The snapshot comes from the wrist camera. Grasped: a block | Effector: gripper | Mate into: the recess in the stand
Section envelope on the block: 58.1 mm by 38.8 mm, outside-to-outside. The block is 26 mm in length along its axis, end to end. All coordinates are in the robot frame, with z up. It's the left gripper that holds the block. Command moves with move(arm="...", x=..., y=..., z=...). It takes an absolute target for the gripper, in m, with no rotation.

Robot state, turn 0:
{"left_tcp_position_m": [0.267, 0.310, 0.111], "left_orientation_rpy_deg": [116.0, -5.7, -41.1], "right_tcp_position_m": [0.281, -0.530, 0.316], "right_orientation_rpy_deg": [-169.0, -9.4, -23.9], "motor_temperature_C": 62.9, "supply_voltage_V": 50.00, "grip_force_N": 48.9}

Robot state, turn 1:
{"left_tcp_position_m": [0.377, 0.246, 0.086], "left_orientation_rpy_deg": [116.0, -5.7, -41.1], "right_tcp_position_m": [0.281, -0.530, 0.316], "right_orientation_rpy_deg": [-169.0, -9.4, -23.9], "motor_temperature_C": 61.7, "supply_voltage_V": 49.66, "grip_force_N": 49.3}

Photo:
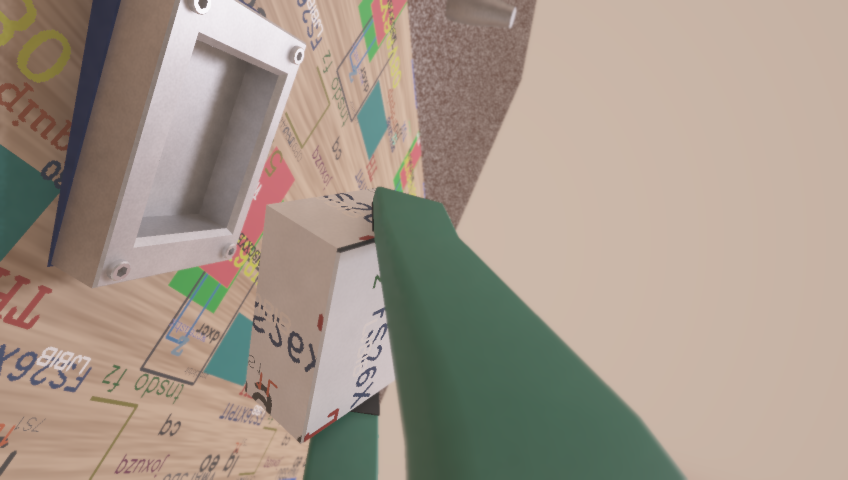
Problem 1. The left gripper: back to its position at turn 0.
move(arm="left", x=0.267, y=0.310, z=0.111)
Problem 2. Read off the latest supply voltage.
49.66 V
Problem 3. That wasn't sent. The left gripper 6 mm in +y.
move(arm="left", x=0.377, y=0.252, z=0.086)
